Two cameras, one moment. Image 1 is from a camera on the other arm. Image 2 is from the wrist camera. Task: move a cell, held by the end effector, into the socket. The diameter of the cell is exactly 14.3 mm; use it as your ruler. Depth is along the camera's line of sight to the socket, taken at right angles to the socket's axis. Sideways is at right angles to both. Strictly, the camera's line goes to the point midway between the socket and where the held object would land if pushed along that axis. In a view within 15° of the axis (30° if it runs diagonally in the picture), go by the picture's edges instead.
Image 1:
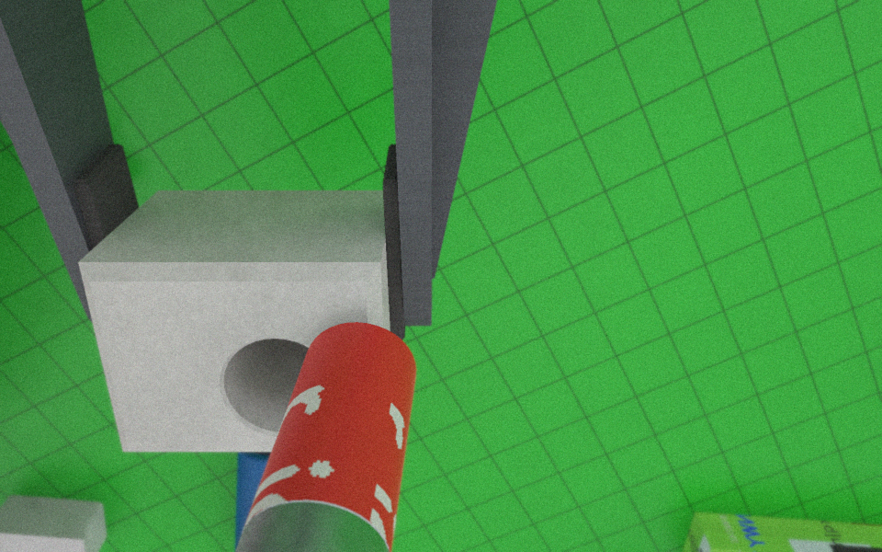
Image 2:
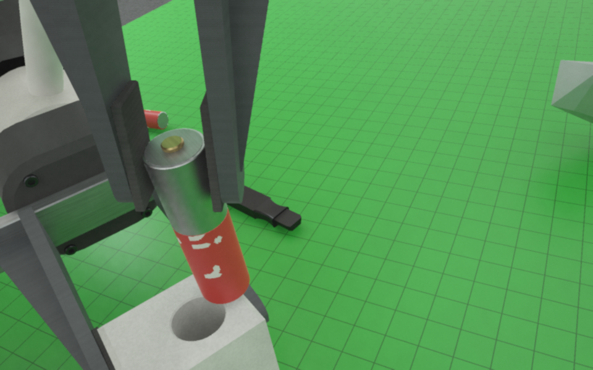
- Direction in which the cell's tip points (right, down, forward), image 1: [0.05, -0.51, 0.86]
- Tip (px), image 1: (361, 366)
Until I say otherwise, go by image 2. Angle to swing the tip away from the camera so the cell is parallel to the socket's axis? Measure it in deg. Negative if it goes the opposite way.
-6
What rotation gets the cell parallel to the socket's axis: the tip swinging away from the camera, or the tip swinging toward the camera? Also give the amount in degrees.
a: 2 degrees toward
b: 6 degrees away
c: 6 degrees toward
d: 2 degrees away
c
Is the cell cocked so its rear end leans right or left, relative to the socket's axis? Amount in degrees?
Left, 2 degrees
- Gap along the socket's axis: 1 mm
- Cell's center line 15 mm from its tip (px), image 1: (340, 449)
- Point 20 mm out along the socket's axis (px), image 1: (241, 494)
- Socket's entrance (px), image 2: (198, 316)
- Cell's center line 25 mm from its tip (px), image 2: (202, 224)
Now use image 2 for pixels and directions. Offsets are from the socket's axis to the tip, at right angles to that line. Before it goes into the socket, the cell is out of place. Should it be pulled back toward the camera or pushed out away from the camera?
Pulled back
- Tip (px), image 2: (225, 283)
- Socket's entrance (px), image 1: (279, 389)
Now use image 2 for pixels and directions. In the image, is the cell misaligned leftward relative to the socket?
No
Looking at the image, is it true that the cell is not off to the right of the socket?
No
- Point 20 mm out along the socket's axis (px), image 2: (177, 265)
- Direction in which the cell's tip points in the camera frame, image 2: [0.13, 0.73, 0.67]
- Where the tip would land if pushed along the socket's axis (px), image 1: (362, 360)
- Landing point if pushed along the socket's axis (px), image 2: (226, 286)
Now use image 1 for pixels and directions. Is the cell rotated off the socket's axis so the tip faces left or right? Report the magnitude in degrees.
Right, 1 degree
